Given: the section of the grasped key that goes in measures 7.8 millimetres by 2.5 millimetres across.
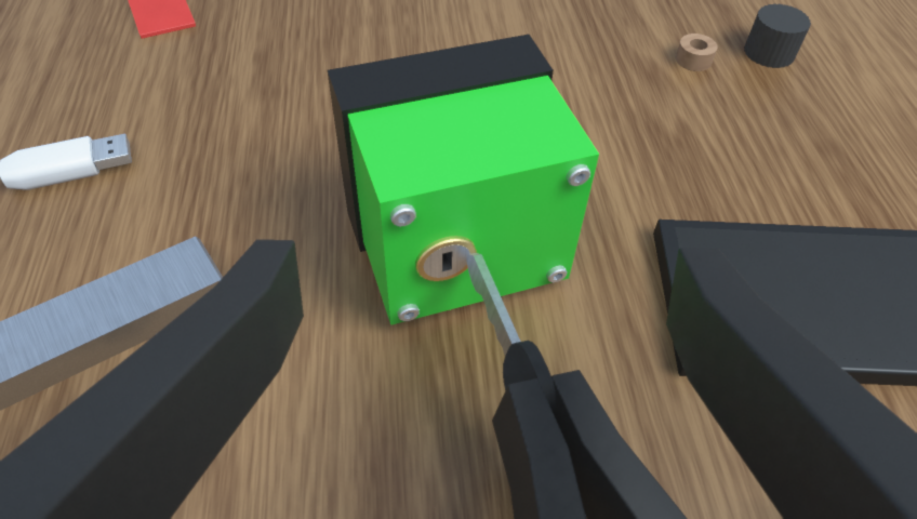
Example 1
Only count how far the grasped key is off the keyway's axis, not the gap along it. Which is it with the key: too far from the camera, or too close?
Too far from the camera, 2 mm.

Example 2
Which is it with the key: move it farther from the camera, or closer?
Move it closer to the camera, 2 mm.

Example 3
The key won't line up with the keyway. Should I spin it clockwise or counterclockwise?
Spin it 9° counterclockwise.

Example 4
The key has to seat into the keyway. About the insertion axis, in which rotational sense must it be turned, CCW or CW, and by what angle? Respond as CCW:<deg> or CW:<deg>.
CCW:9

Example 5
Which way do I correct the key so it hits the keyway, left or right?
left

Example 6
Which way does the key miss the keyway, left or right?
right
